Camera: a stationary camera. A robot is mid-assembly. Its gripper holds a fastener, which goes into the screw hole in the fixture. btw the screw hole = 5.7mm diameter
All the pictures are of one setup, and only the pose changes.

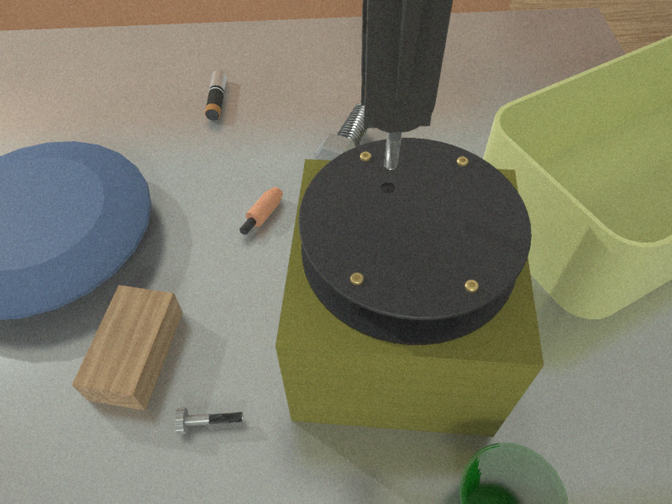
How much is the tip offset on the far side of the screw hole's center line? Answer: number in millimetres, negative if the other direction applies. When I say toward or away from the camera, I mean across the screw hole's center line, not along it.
-2.6

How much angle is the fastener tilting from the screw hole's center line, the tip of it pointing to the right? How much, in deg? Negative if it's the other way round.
-0.9

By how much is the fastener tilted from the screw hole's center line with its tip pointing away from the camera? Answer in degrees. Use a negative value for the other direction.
6.2

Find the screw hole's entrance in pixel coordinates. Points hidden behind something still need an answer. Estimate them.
(388, 187)

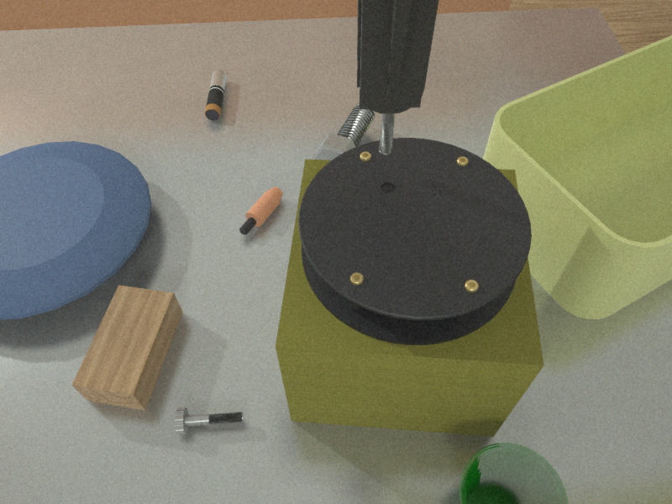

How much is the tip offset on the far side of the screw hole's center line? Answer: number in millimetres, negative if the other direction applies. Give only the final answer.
11.5

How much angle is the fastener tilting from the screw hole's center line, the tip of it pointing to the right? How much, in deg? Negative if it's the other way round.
0.0

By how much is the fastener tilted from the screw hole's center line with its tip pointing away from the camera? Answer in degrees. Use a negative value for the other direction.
0.0

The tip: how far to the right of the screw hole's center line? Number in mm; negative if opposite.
-2.4

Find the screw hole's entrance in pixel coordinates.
(388, 187)

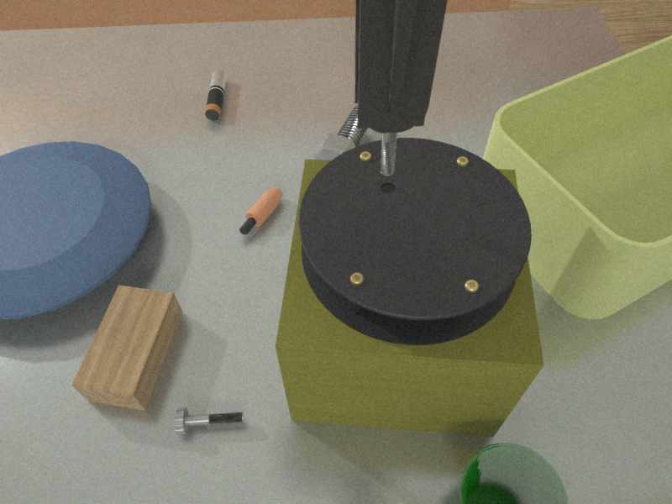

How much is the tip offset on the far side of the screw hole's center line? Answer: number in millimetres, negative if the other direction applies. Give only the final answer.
-6.7

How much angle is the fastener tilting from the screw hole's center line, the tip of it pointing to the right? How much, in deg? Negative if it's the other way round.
1.4

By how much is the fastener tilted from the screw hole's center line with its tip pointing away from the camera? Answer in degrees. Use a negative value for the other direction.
-0.8

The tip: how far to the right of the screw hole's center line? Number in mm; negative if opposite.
-0.8

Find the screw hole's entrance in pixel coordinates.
(388, 187)

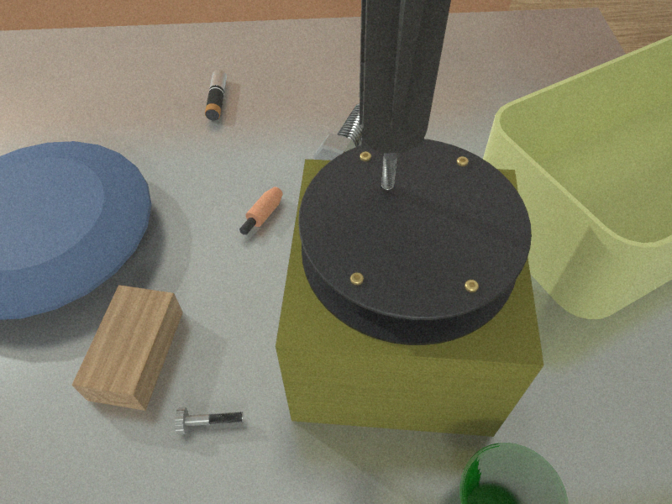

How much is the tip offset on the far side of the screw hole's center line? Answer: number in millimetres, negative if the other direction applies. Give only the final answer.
-0.2

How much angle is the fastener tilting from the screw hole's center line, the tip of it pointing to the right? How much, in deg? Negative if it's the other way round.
0.2

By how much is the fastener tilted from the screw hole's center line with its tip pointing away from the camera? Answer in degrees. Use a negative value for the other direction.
0.2

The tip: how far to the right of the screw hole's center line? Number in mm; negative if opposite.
-0.2

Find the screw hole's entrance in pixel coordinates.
(388, 187)

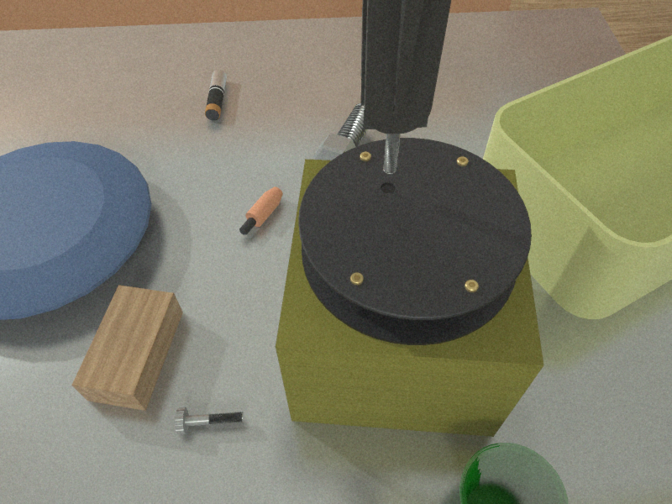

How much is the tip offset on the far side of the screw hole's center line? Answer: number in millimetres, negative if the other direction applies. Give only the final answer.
0.0

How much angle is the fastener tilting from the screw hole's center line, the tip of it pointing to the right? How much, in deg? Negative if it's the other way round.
0.0

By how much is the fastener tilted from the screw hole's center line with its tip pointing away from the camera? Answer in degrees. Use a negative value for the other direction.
0.0

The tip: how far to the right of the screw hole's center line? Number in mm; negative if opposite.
0.0

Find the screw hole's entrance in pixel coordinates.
(388, 187)

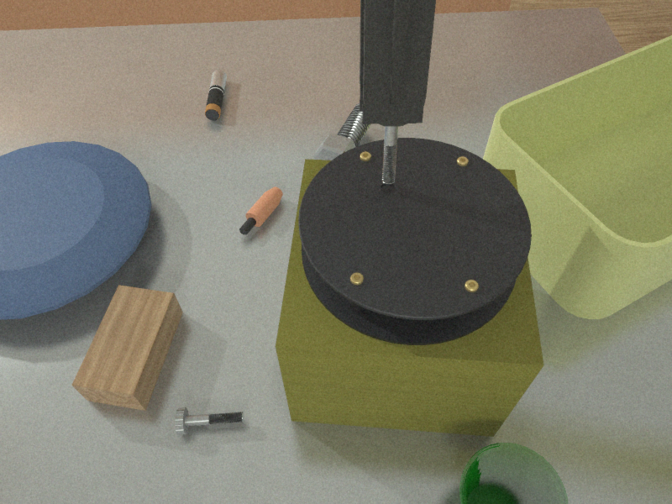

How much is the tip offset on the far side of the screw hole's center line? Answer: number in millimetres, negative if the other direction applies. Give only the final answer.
0.3

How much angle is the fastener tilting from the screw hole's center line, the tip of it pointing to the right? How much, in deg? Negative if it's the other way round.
2.2

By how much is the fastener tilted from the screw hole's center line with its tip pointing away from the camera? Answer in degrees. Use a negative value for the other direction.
-19.7

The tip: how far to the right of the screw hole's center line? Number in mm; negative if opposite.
-0.1

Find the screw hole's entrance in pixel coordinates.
(388, 187)

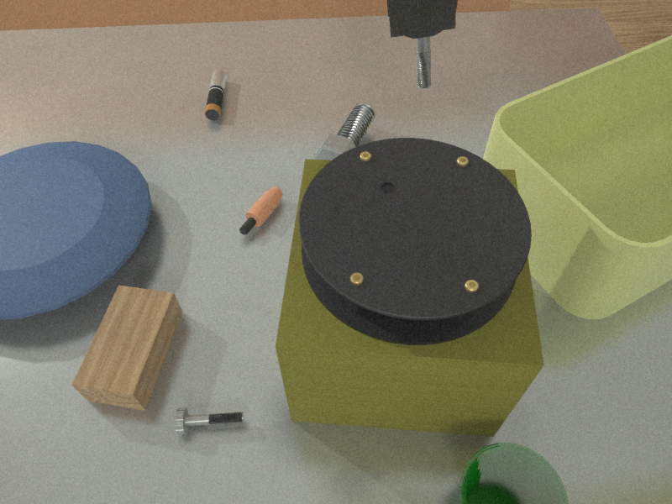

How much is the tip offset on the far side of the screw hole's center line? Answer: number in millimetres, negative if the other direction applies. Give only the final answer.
26.2

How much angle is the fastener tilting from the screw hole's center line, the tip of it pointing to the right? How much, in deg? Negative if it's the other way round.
7.8

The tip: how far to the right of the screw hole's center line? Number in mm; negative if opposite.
8.9

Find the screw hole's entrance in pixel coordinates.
(388, 187)

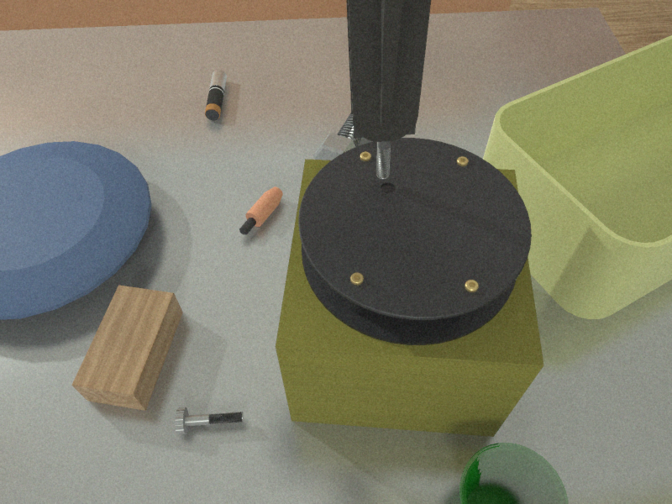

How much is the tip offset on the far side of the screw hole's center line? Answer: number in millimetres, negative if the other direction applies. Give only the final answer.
2.5

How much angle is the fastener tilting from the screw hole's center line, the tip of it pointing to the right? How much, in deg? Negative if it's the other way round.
2.1

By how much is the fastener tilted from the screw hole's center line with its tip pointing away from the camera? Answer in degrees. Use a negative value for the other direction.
0.8

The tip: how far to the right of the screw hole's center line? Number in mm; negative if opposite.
-2.5

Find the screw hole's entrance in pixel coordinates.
(388, 187)
